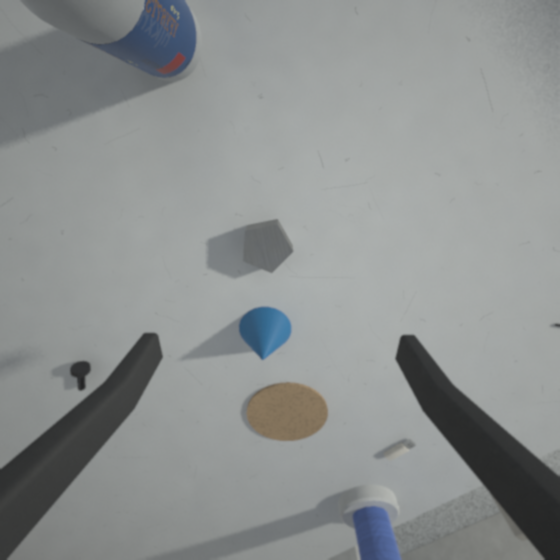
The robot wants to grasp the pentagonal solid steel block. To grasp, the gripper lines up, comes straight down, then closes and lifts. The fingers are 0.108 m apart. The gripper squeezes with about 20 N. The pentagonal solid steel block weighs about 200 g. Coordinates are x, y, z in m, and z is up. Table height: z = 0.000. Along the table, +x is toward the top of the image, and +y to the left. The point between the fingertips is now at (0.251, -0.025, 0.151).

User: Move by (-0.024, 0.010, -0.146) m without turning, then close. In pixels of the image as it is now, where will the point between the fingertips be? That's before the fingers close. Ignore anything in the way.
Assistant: (269, 267)

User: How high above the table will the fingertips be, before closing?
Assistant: 0.004 m

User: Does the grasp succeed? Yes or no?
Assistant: No
